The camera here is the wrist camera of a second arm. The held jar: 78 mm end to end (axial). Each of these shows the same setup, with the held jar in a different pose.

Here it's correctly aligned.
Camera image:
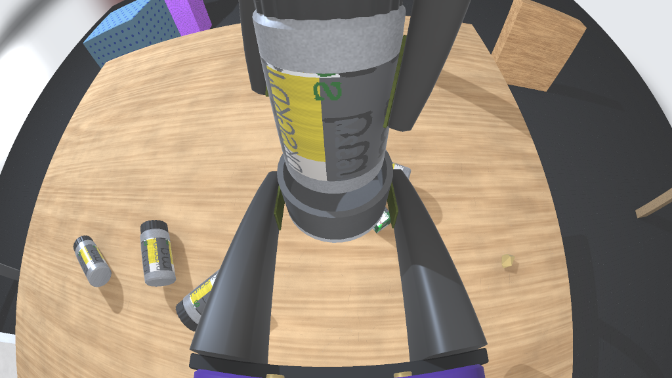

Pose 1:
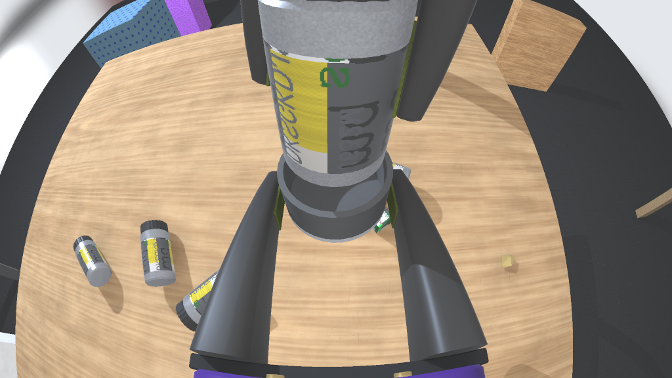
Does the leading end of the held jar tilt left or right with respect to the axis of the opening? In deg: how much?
left, 2 deg
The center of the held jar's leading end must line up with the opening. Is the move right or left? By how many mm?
0 mm
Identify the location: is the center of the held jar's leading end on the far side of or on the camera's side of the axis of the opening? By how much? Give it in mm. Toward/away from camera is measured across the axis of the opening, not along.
0 mm
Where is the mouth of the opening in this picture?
[334, 165]
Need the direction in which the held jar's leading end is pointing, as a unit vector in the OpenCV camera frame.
[-0.02, 0.55, 0.83]

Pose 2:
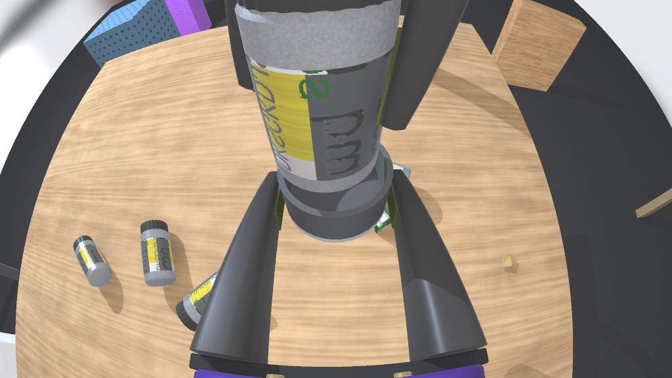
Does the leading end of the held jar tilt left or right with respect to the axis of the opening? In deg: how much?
left, 1 deg
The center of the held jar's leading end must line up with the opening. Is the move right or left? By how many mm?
right, 3 mm
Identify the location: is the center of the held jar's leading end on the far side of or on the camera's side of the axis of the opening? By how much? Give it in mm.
camera's side, 2 mm
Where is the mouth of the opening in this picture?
[334, 165]
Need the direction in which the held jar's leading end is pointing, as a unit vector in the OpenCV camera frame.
[0.01, 0.53, 0.85]

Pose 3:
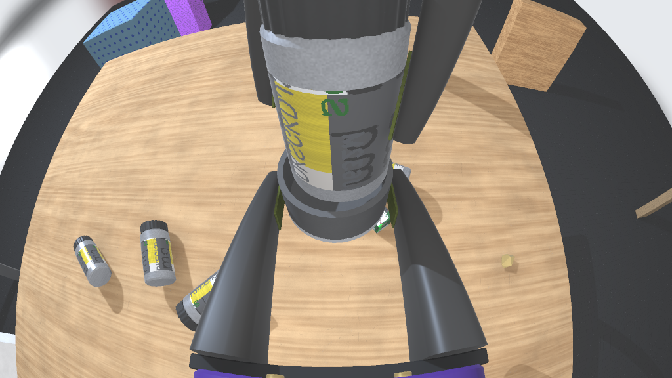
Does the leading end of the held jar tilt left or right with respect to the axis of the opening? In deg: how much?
0 deg
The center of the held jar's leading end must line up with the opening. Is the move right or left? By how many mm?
left, 2 mm
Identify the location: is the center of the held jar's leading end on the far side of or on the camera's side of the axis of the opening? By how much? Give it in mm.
camera's side, 1 mm
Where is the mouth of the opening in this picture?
[334, 165]
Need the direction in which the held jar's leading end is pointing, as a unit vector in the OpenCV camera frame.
[0.03, 0.56, 0.83]

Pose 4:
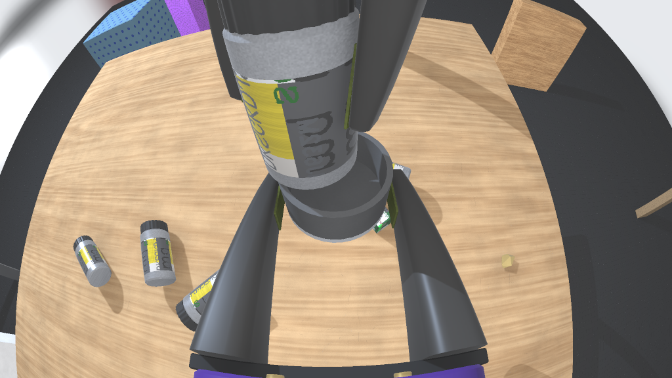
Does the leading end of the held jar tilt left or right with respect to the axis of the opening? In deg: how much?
right, 1 deg
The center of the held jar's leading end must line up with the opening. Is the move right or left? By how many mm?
right, 10 mm
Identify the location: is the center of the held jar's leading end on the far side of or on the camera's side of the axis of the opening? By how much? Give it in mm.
far side, 6 mm
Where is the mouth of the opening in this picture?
[334, 165]
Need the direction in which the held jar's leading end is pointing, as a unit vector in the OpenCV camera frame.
[0.04, 0.57, 0.82]

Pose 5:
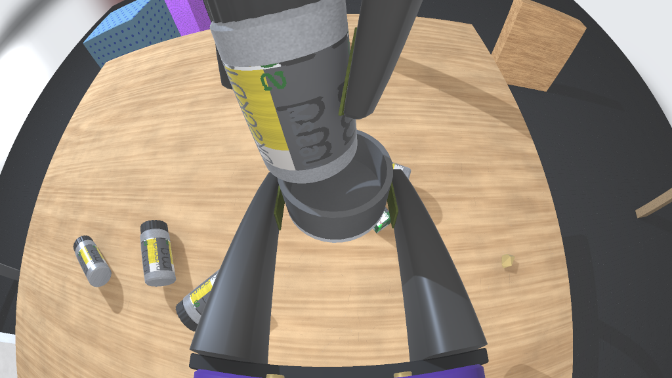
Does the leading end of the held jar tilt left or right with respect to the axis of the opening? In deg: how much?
right, 5 deg
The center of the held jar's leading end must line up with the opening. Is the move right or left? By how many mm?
right, 10 mm
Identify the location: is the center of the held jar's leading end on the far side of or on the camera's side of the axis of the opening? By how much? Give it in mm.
far side, 6 mm
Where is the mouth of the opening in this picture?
[334, 165]
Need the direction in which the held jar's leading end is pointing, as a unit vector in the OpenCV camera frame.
[0.11, 0.59, 0.80]

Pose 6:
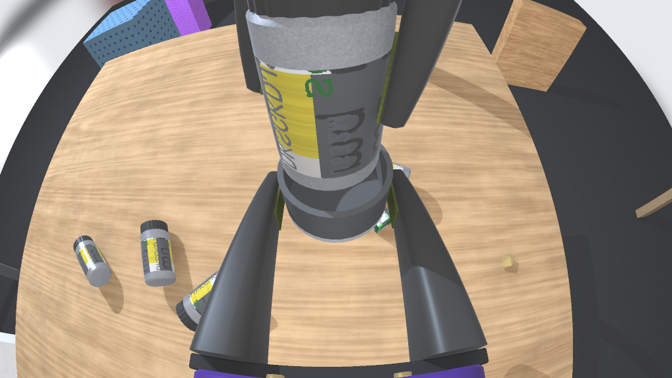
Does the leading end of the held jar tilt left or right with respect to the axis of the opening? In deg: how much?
0 deg
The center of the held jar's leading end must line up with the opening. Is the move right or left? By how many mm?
right, 2 mm
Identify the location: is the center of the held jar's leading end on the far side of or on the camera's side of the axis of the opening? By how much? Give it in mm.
far side, 1 mm
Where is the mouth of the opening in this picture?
[334, 165]
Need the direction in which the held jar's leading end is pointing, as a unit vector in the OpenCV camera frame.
[0.02, 0.56, 0.82]

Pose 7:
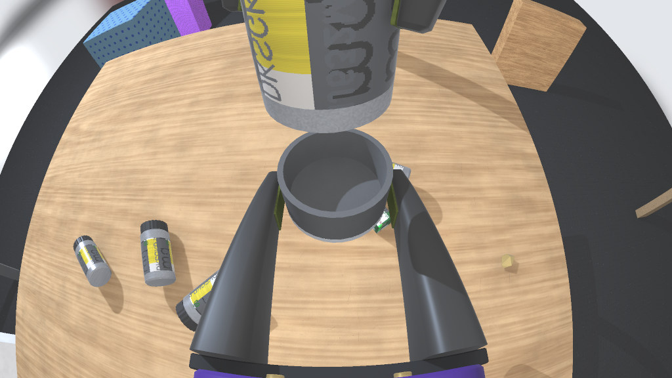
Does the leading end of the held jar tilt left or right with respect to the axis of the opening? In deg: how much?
0 deg
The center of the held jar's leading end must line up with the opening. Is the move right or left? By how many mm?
right, 2 mm
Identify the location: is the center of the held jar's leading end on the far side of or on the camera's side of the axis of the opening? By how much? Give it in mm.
camera's side, 3 mm
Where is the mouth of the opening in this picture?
[334, 165]
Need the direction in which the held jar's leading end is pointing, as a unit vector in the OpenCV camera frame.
[0.03, 0.58, 0.81]
